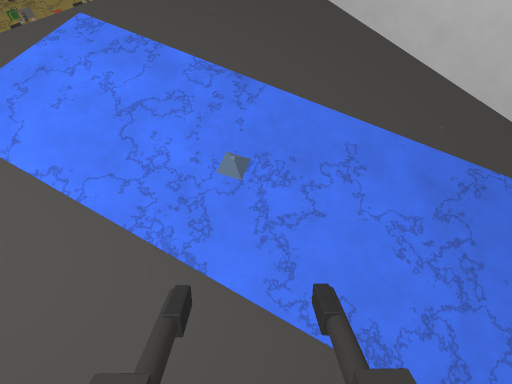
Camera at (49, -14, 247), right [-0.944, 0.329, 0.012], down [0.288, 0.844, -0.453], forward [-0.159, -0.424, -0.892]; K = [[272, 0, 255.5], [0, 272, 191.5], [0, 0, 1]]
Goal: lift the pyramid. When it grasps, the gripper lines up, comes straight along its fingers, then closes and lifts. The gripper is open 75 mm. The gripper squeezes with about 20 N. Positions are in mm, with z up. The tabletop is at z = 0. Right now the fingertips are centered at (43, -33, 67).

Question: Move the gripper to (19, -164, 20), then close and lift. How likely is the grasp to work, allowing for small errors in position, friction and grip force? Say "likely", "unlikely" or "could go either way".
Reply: unlikely

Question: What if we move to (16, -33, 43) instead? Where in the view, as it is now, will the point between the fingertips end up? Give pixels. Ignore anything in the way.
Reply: (287, 285)

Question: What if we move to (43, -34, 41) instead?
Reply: (251, 297)

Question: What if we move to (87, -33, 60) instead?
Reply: (184, 320)

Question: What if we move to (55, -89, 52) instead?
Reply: (212, 227)
